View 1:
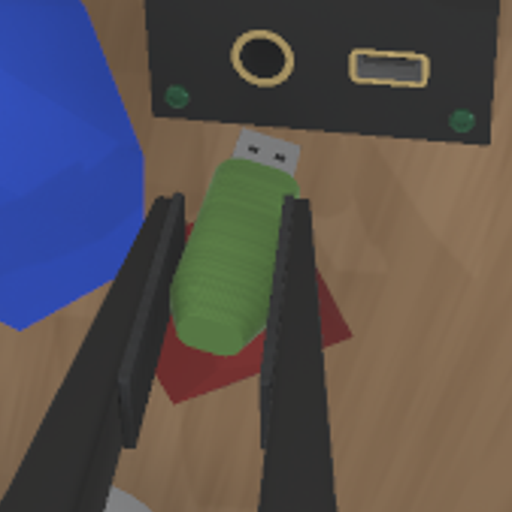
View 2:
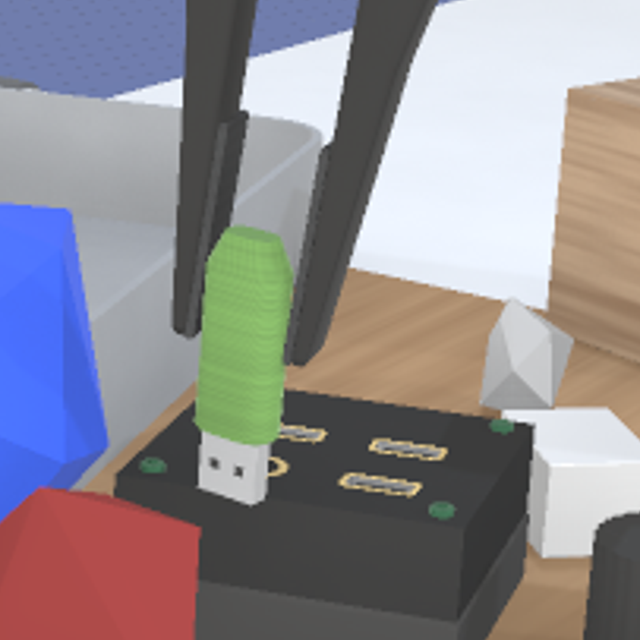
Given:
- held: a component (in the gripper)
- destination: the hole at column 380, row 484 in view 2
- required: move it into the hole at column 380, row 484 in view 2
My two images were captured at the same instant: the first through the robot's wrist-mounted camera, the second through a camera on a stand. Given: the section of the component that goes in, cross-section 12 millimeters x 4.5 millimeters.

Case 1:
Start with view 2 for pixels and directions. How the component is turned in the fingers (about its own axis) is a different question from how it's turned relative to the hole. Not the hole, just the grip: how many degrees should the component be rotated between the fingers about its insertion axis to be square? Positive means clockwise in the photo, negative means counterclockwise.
-16°

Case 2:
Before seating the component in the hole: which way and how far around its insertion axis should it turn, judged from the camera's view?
counterclockwise 16°

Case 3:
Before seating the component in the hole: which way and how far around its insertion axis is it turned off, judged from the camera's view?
clockwise 16°

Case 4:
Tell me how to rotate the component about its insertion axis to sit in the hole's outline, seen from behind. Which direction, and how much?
Counterclockwise, 16 degrees

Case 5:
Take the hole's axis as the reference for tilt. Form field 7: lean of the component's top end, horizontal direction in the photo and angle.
Right, 2°

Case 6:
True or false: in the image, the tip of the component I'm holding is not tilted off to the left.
False

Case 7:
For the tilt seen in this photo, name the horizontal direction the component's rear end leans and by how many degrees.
Right, 2°

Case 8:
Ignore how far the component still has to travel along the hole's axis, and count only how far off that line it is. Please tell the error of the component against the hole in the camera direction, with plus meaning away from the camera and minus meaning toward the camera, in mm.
-12 mm

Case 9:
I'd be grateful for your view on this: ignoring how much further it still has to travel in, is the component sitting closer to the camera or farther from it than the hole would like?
closer

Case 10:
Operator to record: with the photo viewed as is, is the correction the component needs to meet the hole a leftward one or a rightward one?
Rightward
